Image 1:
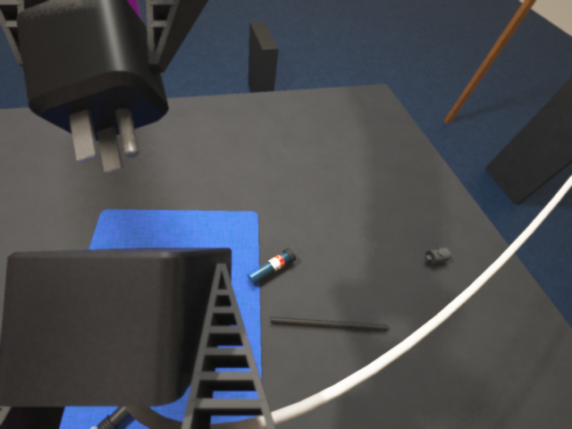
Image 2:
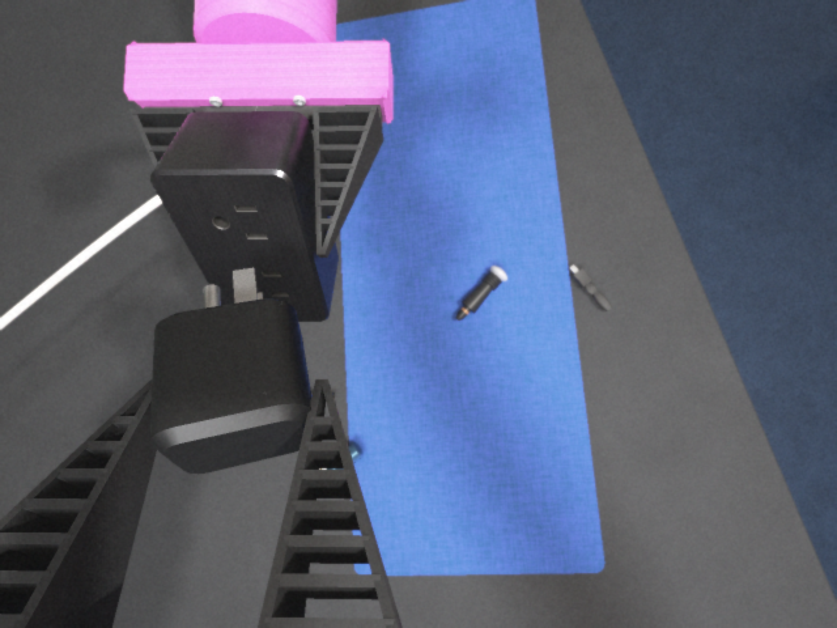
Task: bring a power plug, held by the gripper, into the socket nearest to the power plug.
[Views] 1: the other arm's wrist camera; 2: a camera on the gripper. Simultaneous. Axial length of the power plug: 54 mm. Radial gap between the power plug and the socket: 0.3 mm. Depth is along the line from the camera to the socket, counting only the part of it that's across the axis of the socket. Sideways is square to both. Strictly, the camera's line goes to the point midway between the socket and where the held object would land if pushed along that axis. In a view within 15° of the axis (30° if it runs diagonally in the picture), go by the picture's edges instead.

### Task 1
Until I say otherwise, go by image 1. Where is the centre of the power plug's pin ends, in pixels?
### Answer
[115, 160]
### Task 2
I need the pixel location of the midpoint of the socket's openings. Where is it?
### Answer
[129, 250]
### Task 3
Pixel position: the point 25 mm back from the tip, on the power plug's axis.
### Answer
[103, 95]
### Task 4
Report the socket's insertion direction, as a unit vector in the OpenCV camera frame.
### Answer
[0.00, 1.00, -0.09]
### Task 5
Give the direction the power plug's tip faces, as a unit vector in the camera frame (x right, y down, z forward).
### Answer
[0.28, 0.94, -0.18]
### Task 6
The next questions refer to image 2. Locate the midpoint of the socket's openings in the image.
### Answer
[237, 223]
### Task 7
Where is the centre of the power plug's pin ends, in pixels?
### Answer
[231, 285]
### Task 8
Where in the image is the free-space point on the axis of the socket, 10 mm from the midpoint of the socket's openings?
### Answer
[229, 242]
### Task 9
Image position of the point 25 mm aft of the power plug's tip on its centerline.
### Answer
[236, 352]
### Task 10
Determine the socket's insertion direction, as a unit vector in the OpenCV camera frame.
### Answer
[0.01, -0.79, 0.62]
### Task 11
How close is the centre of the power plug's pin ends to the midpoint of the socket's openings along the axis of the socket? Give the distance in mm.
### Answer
29.8 mm
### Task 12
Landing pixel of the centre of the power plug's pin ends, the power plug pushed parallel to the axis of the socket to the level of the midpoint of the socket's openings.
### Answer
[253, 222]
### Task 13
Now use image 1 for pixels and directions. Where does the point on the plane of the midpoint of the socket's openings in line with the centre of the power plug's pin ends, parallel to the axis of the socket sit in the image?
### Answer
[111, 250]
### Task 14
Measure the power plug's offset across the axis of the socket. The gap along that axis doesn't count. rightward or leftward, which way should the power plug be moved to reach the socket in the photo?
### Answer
rightward
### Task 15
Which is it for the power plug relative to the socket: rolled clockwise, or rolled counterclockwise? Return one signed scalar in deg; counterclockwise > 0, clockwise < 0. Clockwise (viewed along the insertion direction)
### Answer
-5.6
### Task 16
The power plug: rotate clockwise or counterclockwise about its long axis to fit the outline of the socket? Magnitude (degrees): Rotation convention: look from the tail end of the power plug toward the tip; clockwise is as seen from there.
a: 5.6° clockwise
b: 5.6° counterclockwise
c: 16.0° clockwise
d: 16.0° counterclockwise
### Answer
b
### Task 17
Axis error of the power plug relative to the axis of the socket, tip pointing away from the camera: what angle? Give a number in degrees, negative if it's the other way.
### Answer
-12.5
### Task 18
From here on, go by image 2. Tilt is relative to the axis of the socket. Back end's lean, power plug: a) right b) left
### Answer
a
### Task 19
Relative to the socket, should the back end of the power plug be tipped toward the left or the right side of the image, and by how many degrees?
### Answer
Toward the left side, 16.6 degrees
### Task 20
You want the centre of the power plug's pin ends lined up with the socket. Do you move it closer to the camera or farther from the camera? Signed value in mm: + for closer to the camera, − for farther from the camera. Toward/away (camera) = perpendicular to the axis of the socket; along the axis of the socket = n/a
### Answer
-3.1
